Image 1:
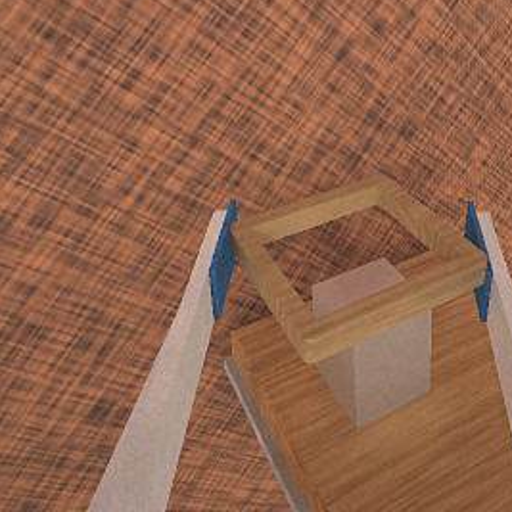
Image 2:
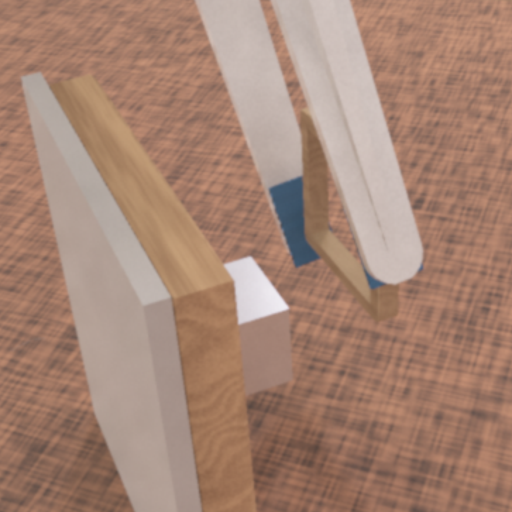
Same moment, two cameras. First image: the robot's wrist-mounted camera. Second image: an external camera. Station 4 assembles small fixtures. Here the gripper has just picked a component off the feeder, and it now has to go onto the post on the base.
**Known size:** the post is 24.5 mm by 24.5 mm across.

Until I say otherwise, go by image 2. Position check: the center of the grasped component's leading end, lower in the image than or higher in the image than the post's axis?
higher
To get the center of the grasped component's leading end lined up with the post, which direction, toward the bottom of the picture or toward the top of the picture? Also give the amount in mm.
21.3 mm down
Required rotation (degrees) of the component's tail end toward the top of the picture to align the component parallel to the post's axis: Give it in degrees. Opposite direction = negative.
-0.1
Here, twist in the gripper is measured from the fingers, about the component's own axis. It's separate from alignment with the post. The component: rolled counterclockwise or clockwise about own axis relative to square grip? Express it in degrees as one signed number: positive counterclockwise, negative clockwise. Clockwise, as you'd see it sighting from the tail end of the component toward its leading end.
29.6
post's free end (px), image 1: (369, 294)
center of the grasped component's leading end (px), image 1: (352, 262)
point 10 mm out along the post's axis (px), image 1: (368, 265)
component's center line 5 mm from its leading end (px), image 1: (351, 244)
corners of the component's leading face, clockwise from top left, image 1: (228, 245), (383, 191), (491, 281), (306, 368)
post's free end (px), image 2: (271, 317)
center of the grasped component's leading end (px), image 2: (338, 214)
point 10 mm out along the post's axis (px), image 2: (305, 306)
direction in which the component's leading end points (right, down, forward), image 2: [-0.93, 0.28, -0.22]
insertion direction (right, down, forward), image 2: [-0.94, 0.28, -0.22]
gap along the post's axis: 26.8 mm
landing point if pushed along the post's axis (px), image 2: (247, 241)
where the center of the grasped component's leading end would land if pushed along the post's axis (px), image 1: (356, 352)
